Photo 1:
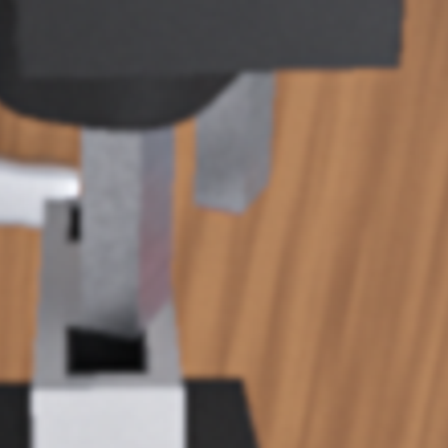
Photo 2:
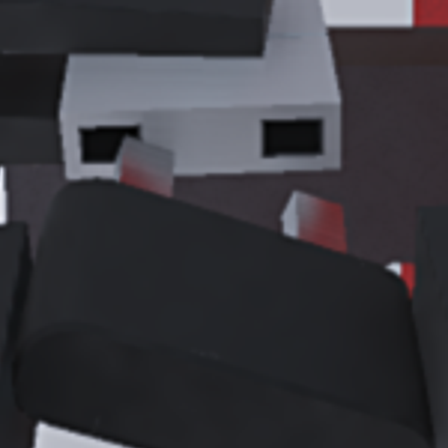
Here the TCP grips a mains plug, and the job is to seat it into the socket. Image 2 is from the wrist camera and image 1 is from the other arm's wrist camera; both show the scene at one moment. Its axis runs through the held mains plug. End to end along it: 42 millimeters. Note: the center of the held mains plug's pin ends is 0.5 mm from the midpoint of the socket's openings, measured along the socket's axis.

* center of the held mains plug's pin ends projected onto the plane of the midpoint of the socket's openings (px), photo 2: (229, 179)
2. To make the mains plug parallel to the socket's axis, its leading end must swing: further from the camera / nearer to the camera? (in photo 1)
nearer
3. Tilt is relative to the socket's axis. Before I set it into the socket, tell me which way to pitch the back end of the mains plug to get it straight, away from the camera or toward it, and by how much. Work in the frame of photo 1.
Away from the camera by 2°
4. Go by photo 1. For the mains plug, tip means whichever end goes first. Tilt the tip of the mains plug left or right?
Right
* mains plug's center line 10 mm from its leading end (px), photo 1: (186, 123)
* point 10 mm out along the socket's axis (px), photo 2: (202, 185)
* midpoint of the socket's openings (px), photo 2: (201, 141)
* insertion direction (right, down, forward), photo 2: [-0.03, -0.52, 0.85]
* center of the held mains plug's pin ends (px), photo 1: (182, 255)
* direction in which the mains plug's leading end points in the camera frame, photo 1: [0.00, 0.88, 0.48]
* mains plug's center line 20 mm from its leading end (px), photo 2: (228, 282)
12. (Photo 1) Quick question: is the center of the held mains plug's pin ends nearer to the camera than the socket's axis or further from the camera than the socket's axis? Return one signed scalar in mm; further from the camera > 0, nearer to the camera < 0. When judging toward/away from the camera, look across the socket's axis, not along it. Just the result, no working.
3.3
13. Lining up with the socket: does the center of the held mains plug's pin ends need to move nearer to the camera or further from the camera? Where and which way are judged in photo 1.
nearer
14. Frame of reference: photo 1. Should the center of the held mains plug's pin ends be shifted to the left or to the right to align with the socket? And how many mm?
5.6 mm left
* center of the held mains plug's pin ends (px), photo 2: (229, 181)
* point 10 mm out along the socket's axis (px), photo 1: (101, 146)
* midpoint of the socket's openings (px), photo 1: (104, 281)
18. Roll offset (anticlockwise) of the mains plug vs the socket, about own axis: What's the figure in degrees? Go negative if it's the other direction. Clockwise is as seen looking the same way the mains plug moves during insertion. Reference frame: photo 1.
-23
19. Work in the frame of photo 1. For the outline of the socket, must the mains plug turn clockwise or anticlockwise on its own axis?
anticlockwise
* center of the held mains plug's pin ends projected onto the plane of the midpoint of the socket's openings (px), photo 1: (182, 261)
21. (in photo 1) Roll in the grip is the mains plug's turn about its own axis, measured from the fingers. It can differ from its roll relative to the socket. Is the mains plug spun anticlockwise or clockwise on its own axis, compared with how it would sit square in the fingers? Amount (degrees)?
23 deg clockwise
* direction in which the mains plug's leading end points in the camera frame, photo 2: [0.01, -0.54, 0.84]
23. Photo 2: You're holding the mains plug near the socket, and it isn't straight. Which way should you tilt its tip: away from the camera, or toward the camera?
away
